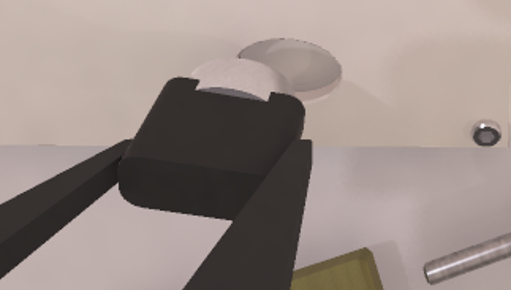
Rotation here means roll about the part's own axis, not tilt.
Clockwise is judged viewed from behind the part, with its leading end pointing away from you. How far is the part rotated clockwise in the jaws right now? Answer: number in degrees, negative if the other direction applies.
12
